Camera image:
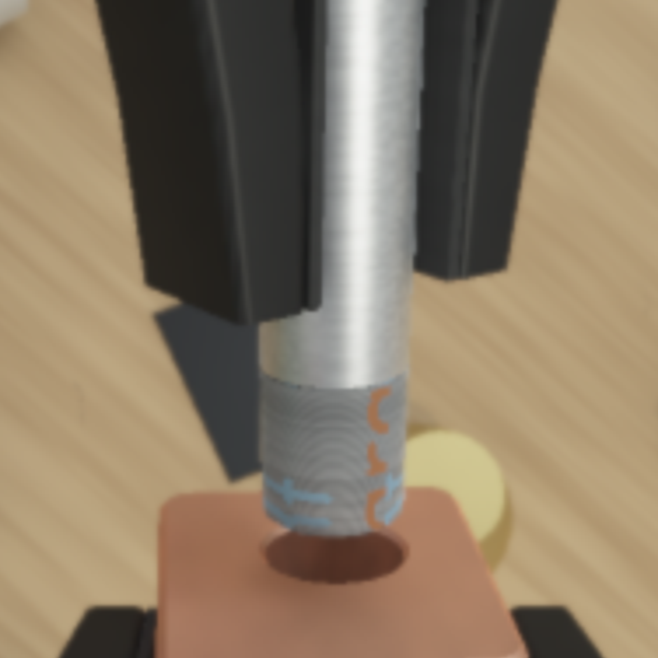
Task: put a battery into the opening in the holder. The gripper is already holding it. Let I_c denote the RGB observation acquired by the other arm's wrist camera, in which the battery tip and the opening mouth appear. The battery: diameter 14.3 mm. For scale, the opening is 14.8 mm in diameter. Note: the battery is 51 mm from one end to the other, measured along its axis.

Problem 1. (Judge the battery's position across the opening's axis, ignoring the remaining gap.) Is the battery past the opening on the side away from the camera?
No
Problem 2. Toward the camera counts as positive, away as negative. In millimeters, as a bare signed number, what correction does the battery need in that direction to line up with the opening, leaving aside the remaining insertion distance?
-3.0
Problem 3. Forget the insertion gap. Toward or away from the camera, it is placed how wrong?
Too much toward the camera
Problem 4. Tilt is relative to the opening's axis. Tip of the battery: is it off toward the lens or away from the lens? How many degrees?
Away from the lens, 2°
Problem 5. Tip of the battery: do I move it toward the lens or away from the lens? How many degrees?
Toward the lens, 2°
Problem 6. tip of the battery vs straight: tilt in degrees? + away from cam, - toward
+2°
